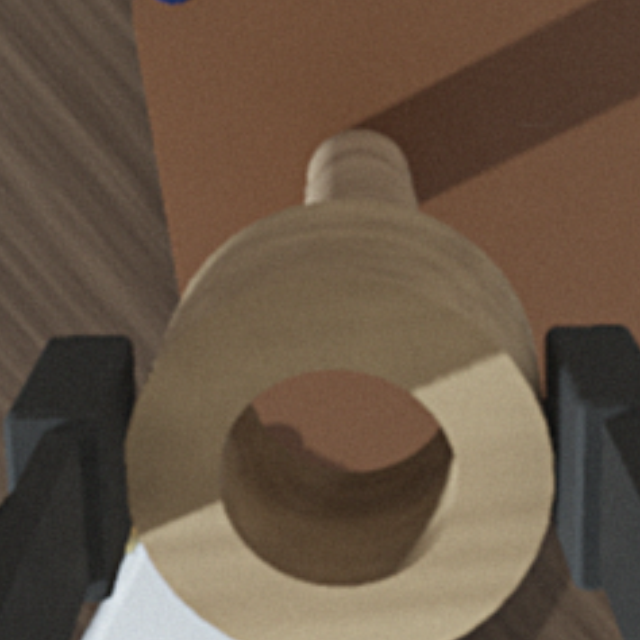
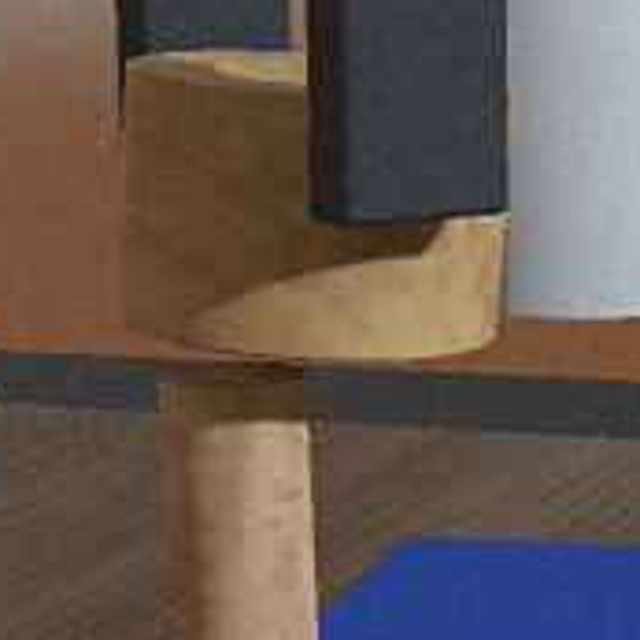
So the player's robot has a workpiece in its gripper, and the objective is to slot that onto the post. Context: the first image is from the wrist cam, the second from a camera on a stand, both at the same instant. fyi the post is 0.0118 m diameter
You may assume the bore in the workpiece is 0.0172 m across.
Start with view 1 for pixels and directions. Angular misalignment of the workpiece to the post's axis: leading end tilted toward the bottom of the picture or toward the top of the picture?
Up
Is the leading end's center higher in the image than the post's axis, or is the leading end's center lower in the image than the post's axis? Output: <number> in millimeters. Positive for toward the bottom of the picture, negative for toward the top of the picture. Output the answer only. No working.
6
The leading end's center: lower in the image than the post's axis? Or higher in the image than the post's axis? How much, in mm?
6 mm lower
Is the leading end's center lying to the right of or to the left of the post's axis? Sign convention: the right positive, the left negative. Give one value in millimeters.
-1
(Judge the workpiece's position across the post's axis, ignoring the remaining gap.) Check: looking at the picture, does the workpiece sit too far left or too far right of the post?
Too far left
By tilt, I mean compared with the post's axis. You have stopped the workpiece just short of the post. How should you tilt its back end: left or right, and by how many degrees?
Right, 3.2°
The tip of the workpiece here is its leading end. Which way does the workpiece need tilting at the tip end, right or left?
Left
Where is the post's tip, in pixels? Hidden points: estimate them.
[367, 295]
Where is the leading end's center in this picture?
[351, 376]
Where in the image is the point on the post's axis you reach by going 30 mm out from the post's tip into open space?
[375, 401]
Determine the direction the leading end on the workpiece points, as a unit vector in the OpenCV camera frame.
[0.04, -0.34, 0.94]
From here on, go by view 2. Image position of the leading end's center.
[305, 323]
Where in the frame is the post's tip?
[231, 374]
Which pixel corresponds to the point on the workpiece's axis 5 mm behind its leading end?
[308, 261]
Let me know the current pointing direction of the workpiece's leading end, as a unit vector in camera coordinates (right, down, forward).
[-0.06, 0.96, 0.26]
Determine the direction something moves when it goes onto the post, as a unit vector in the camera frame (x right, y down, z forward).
[0.05, 0.97, 0.25]
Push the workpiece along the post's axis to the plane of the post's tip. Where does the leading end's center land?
[307, 368]
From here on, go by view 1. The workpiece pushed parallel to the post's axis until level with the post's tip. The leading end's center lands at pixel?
[350, 364]
